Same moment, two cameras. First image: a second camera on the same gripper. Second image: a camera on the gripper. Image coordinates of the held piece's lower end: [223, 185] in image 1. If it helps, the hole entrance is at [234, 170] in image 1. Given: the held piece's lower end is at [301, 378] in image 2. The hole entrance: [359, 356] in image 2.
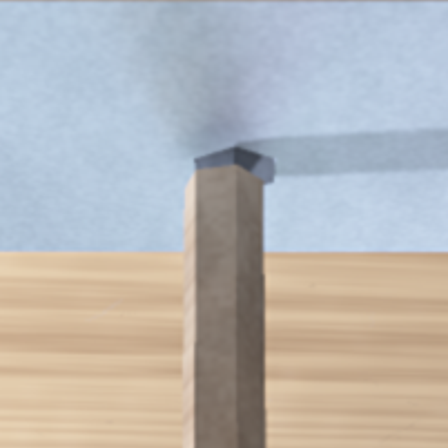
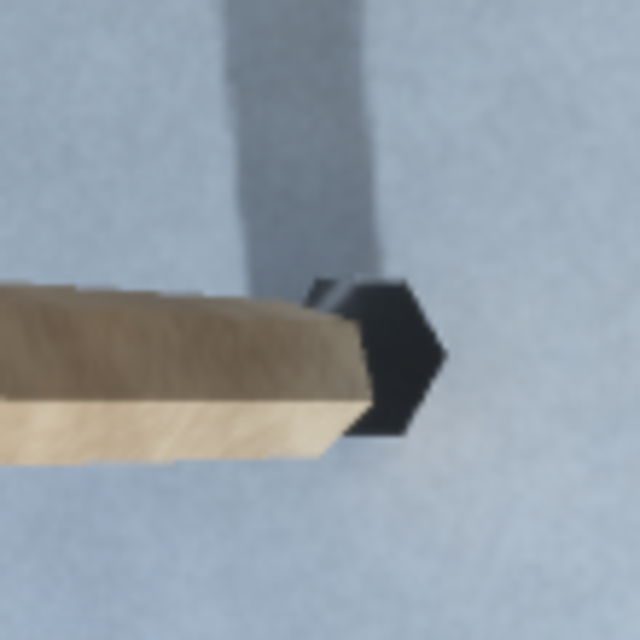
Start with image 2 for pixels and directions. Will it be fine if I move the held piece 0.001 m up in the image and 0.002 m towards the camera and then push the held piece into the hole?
Not yet. Roll the held piece 17° counterclockwise, as seen from its back end. Then make that move, and slide it straight in.
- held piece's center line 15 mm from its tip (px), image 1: [223, 344]
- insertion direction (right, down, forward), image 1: [0.00, -0.97, 0.23]
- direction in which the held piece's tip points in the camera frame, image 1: [0.00, -0.97, 0.23]
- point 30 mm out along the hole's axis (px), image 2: [48, 346]
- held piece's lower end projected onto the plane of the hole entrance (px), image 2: [322, 378]
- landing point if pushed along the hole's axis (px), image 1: [223, 160]
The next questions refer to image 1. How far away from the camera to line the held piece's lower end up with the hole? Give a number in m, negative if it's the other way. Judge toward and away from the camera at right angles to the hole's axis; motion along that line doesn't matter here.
0.002
